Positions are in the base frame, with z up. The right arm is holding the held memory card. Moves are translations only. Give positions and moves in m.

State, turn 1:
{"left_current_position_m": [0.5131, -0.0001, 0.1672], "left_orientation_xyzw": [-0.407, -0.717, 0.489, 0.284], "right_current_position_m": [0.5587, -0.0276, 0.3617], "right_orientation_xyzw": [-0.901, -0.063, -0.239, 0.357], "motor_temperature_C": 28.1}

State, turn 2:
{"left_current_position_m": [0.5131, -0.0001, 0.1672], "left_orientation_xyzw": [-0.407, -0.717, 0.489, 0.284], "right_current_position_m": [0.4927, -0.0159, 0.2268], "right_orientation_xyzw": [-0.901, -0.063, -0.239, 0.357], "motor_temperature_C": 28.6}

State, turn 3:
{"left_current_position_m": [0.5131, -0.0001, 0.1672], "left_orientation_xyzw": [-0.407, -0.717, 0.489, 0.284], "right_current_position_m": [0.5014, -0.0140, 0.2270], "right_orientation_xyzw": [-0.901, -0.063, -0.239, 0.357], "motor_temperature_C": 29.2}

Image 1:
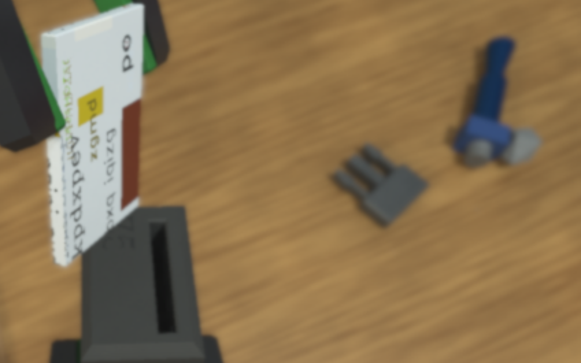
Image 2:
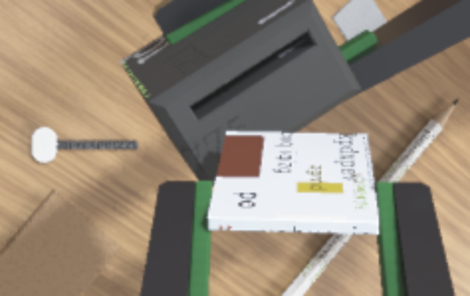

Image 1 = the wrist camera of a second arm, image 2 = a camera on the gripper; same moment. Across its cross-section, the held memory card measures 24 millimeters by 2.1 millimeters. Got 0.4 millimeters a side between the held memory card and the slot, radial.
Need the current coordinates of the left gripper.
[0.5131, -0.0001, 0.1672]
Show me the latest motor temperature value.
29.2 C
